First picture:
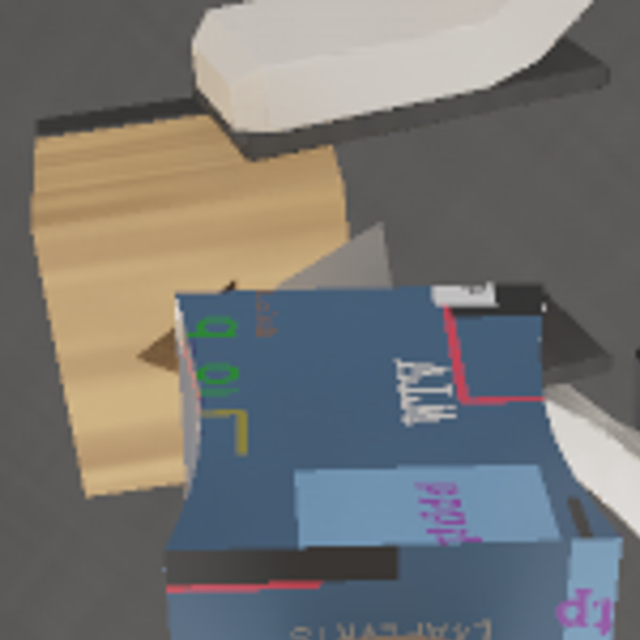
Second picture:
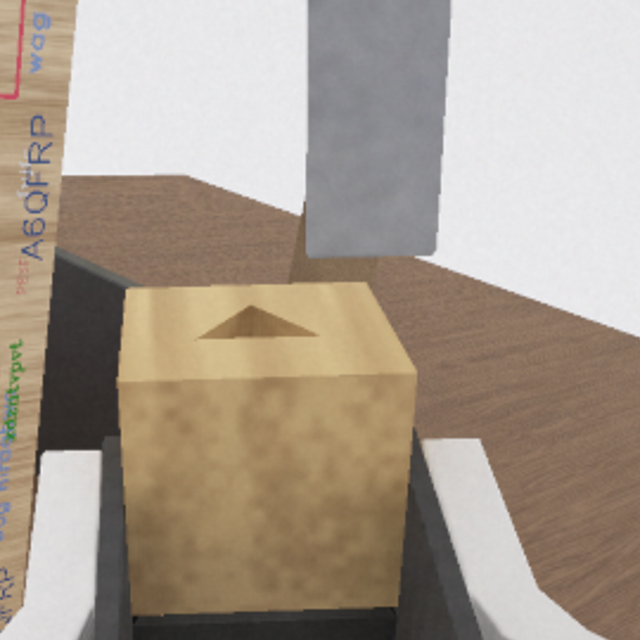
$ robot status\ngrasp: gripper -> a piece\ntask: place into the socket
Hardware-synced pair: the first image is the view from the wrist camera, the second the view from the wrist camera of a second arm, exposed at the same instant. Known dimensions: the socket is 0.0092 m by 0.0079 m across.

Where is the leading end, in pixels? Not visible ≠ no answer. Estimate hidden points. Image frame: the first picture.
(345, 282)

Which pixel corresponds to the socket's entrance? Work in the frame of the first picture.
(208, 347)

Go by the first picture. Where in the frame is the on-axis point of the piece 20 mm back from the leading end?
(361, 419)

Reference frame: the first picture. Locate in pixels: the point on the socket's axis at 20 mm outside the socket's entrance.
(224, 474)

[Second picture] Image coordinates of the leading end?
(368, 249)

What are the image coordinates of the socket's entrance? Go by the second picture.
(255, 326)

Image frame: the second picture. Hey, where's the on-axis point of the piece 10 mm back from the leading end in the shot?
(373, 76)

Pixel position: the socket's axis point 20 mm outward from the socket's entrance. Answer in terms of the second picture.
(257, 27)

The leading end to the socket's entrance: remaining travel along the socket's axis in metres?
0.008 m

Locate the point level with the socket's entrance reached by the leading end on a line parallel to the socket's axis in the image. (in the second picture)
(361, 369)

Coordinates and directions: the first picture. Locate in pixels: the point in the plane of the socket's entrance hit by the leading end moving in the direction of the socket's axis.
(333, 238)

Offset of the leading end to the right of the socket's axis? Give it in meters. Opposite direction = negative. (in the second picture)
+0.007

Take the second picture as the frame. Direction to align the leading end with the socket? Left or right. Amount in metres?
0.007 m left

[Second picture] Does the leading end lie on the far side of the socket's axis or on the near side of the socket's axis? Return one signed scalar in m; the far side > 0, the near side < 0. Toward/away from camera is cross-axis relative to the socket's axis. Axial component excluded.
-0.009

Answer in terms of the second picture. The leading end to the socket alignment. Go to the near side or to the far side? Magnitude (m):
0.009 m to the far side

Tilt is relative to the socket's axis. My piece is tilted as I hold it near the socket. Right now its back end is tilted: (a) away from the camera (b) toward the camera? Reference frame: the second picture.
a
